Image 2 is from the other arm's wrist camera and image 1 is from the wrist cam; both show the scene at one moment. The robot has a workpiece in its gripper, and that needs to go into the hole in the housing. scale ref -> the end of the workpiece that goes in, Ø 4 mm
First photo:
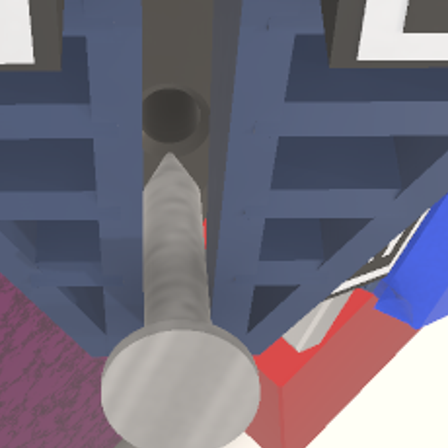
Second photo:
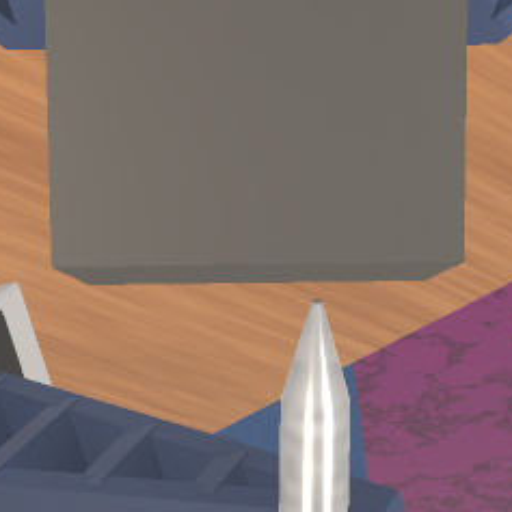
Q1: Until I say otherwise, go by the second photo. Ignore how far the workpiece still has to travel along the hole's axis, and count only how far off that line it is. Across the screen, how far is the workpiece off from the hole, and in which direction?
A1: 1 mm to the right
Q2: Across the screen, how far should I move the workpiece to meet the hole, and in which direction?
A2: 1 mm to the left
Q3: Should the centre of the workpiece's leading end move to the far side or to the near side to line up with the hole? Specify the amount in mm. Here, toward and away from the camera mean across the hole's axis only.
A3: 0 mm
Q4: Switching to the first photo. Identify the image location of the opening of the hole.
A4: [169, 121]
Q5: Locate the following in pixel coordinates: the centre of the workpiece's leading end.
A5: [169, 156]
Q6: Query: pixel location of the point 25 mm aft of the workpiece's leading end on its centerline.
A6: [179, 361]
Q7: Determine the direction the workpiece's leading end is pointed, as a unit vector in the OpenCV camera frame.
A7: [0.00, -0.48, 0.88]
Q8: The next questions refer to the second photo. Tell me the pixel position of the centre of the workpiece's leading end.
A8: [317, 301]
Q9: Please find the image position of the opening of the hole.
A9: [296, 247]
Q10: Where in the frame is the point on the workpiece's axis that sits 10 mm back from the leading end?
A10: [314, 464]
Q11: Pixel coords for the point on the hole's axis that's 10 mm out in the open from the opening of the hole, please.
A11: [296, 411]
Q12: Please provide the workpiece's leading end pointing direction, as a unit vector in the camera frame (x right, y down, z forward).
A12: [0.01, -0.99, -0.14]
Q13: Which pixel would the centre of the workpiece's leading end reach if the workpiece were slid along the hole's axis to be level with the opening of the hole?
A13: [317, 250]
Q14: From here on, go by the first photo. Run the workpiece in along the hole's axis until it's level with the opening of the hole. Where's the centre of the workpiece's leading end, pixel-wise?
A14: [169, 136]
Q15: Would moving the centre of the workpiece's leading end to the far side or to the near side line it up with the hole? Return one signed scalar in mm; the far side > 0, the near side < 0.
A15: -1
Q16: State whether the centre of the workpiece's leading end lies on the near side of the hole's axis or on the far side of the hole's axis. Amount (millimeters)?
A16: far side, 1 mm
